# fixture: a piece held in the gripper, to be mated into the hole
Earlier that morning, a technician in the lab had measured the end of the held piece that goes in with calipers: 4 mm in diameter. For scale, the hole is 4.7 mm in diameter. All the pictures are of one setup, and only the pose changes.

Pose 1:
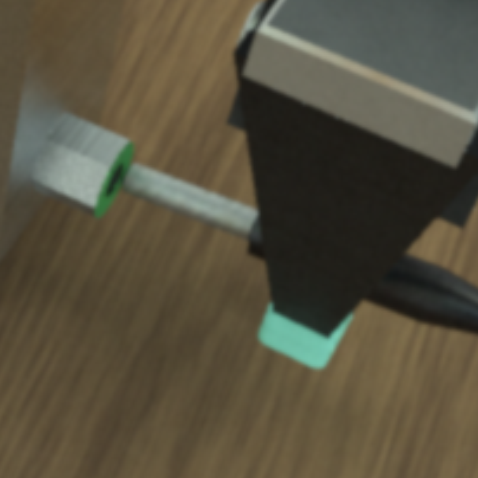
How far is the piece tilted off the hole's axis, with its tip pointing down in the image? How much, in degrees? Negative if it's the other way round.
3
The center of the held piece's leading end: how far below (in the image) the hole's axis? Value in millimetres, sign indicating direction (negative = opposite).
-1.0
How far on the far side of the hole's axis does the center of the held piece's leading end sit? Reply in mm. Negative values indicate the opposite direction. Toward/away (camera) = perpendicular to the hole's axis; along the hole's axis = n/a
4.0
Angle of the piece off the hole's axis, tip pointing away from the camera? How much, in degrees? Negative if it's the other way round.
4
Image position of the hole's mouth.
(114, 180)

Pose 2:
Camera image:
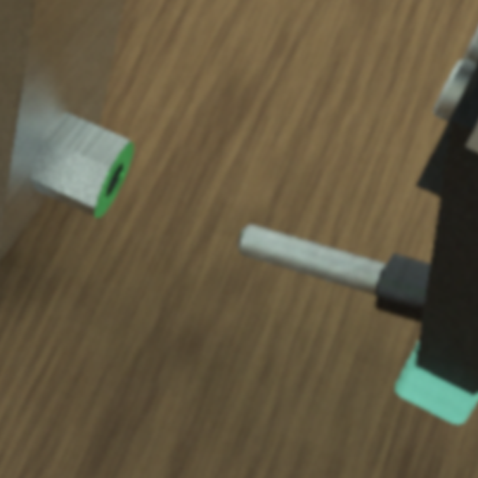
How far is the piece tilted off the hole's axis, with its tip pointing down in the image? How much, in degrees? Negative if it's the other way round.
8
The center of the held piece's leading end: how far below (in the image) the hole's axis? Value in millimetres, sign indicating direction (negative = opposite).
0.1
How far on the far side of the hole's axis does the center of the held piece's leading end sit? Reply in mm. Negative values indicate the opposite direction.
4.1
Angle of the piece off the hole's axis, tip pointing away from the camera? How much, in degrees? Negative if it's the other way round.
8
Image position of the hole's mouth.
(114, 180)

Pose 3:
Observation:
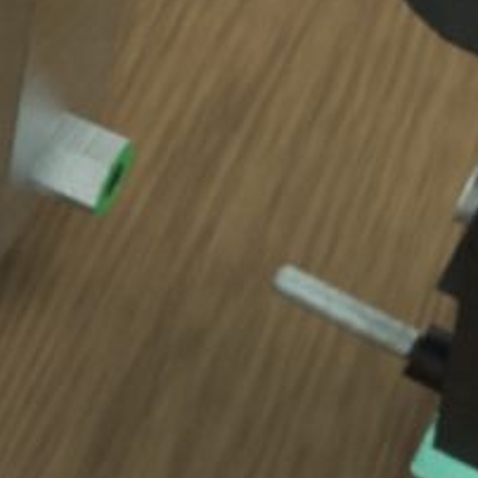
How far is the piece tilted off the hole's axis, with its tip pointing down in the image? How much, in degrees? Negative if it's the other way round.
-3
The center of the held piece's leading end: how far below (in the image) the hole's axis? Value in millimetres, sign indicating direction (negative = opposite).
2.6
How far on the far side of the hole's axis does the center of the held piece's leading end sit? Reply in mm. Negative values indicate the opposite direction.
2.3
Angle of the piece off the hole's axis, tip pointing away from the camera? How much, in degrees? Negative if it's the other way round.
-2
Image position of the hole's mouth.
(114, 180)

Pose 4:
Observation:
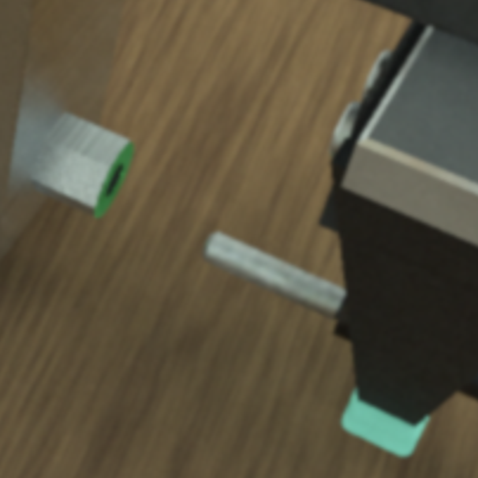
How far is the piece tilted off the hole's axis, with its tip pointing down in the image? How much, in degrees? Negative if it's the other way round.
0
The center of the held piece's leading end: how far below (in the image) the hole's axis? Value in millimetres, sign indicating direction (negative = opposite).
2.5
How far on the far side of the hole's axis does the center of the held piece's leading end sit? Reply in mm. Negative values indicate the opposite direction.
2.7
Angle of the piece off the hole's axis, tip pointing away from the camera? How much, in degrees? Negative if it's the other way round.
0
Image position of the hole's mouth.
(114, 180)

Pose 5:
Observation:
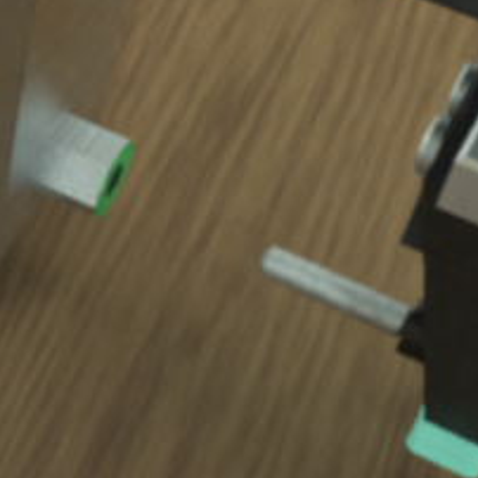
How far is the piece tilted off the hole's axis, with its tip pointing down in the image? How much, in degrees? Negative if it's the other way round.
0
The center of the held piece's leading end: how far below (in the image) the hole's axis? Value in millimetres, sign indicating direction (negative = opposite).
1.2
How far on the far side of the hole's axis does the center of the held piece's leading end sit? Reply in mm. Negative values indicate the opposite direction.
-1.1
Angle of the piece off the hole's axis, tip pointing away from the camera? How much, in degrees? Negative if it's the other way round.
0
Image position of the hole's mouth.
(114, 180)

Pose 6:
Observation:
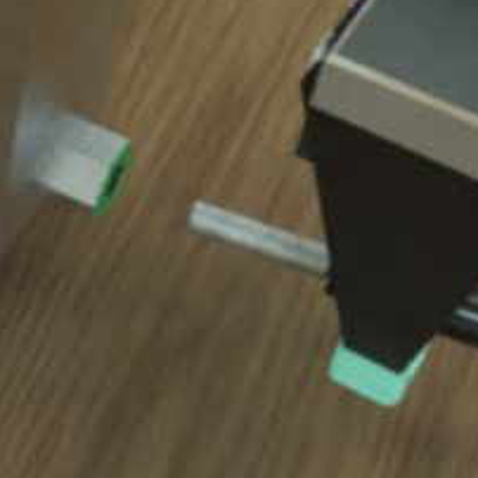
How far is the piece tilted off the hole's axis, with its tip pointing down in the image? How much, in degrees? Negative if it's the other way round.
5
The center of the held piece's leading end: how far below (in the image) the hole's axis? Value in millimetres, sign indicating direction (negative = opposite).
0.1
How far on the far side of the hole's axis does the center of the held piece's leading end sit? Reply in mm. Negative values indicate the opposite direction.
-0.2
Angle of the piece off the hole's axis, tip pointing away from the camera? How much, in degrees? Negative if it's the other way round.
-5
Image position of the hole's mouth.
(114, 180)

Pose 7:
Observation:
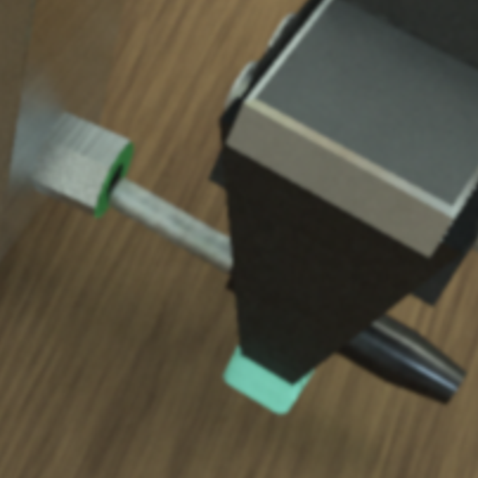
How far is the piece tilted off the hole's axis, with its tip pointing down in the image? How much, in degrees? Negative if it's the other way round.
-6
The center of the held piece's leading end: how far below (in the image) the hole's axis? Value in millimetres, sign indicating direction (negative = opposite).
1.1
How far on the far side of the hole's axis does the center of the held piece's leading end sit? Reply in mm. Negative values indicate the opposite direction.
0.0
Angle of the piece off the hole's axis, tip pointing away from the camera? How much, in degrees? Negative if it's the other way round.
-2
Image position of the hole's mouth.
(114, 180)

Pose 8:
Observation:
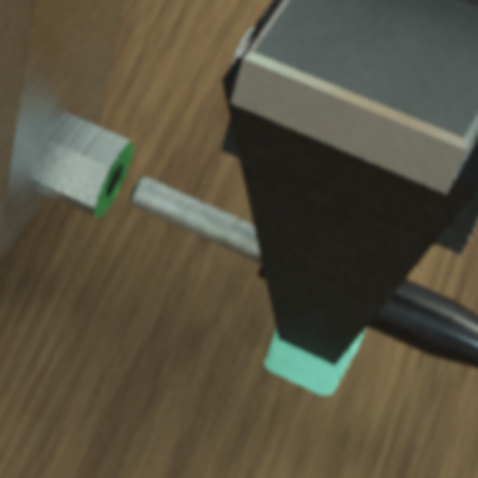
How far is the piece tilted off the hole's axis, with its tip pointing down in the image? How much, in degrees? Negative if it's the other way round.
0
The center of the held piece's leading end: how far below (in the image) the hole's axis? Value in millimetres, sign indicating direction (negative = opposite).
0.0
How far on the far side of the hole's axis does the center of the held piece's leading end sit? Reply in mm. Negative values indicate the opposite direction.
0.0
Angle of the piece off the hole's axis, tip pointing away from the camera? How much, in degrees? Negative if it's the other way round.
0
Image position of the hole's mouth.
(114, 180)
